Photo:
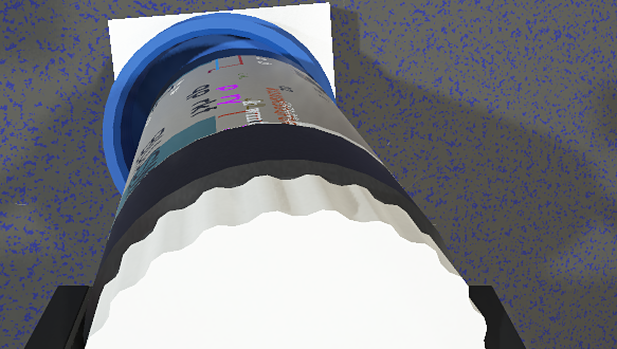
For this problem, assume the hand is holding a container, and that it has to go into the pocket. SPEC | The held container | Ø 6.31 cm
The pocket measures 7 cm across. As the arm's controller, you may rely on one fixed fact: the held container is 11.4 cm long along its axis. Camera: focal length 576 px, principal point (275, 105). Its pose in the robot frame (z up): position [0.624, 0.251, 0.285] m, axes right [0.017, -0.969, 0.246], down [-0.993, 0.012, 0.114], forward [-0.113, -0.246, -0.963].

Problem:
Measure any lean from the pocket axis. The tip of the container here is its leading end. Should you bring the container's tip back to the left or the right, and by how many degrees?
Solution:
The right, 6°
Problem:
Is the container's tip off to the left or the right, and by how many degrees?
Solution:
The left, 6°
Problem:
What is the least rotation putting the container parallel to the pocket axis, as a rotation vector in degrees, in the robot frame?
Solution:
[-6, 8, -2]
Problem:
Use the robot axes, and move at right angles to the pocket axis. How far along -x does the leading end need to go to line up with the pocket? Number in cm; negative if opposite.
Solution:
0.0
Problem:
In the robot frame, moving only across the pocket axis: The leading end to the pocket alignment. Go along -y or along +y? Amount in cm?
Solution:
0.7 cm +y
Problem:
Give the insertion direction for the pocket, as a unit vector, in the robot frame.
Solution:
[0.02, -0.24, -0.97]
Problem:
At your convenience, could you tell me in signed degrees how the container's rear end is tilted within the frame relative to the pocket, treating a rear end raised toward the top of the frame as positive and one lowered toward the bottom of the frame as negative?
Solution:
-8°
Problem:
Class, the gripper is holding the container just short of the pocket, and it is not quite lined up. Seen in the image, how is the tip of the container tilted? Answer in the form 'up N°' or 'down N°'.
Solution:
up 8°
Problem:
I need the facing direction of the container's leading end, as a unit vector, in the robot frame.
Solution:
[0.16, -0.12, -0.98]
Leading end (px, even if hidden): (242, 140)
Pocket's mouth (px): (221, 136)
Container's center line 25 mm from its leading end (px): (247, 168)
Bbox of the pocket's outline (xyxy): [118, 34, 322, 234]
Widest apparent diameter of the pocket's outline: 204 px
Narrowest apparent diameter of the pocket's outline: 199 px
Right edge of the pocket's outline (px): (322, 136)
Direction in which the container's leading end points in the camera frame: [-0.12, -0.27, 0.96]
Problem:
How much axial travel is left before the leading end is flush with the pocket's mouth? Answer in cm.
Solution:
Hard to tell from nearly end-on: probably 0 to 1.8 cm. A side view would settle it.
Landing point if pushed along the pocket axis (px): (242, 136)
